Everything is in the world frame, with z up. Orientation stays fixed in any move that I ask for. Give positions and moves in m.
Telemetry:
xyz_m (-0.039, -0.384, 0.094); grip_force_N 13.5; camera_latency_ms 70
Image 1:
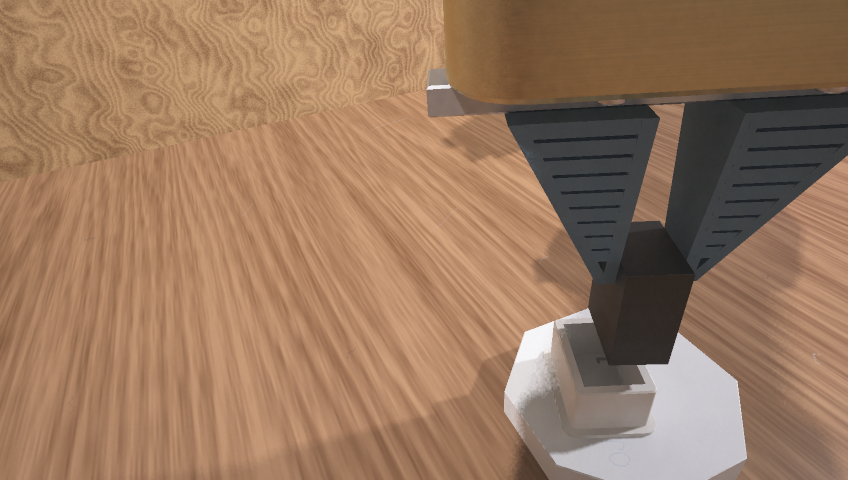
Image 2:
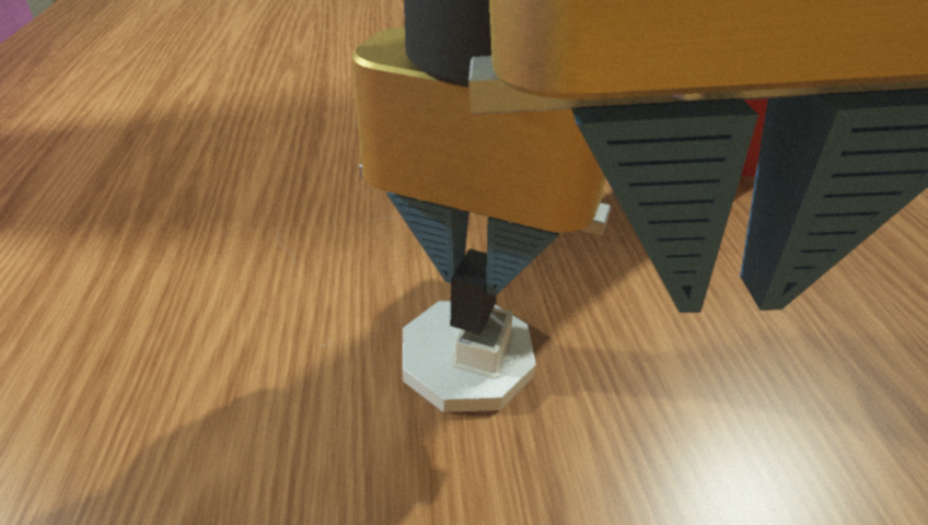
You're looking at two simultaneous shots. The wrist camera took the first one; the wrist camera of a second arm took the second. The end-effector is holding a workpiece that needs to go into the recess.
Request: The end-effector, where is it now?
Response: (-0.039, -0.384, 0.094)

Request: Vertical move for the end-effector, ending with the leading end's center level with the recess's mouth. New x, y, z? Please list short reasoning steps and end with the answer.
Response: Now at (-0.039, -0.384, 0.094)
Move by (0.000, 0.000, -0.006)
x: -0.039 + 0.000 = -0.039
y: -0.384 + 0.000 = -0.384
z: 0.094 - 0.006 = 0.088
Final answer: (-0.039, -0.384, 0.088)
